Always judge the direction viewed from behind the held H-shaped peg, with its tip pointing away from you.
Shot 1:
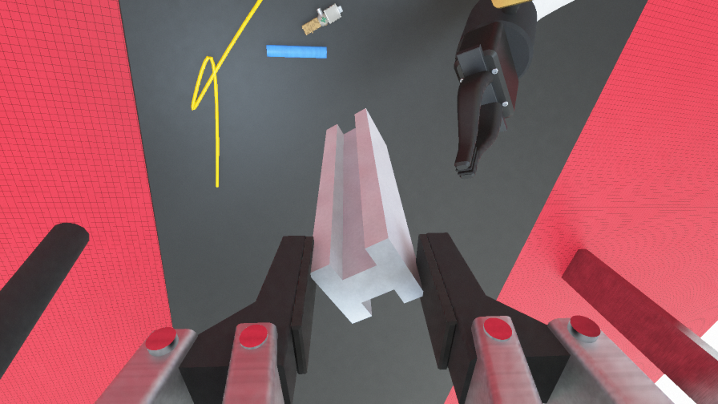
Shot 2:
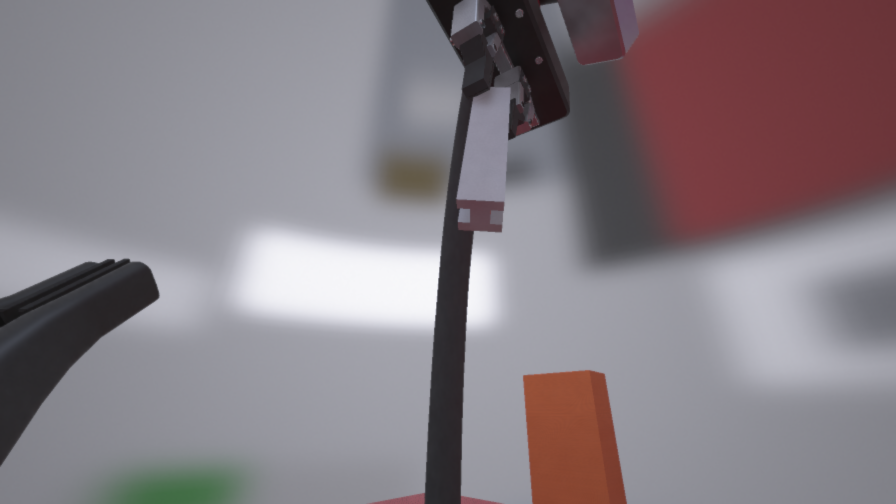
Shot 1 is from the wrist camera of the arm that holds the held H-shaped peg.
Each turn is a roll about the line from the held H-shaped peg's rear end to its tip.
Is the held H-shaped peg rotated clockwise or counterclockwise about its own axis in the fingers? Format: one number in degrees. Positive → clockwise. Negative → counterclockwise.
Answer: -29
